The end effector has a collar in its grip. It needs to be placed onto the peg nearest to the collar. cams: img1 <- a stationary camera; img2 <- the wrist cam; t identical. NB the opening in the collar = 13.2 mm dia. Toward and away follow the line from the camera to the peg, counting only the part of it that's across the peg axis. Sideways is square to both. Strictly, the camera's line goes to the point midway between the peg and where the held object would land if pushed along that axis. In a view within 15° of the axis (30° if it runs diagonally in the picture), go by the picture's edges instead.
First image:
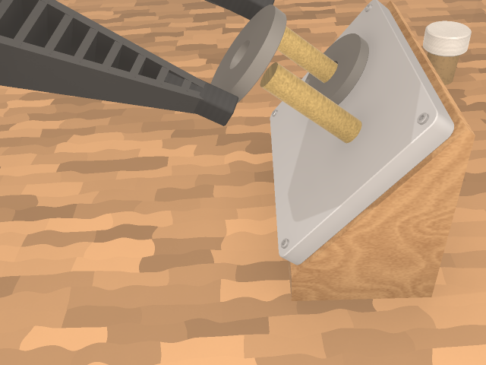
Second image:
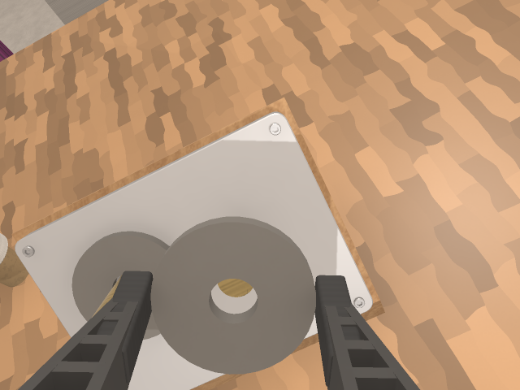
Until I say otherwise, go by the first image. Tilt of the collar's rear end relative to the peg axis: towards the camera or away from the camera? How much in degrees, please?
0 degrees
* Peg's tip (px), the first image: (268, 74)
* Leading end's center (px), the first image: (251, 62)
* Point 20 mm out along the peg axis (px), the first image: (227, 46)
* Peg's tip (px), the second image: (236, 279)
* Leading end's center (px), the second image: (234, 292)
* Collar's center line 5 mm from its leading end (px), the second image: (233, 300)
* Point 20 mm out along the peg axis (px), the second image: (232, 311)
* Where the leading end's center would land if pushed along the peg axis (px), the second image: (236, 279)
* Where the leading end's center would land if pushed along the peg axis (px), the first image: (268, 74)
